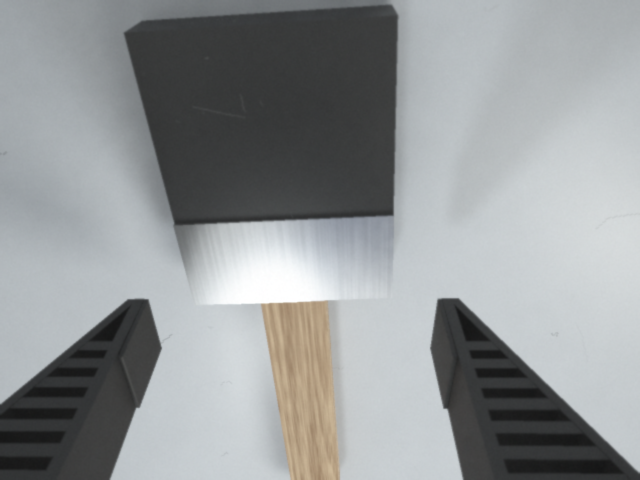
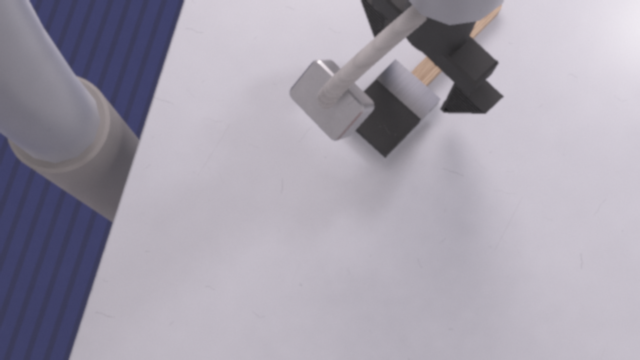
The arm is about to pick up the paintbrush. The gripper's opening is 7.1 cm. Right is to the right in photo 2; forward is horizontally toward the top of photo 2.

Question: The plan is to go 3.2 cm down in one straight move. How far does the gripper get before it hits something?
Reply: About 2.4 cm
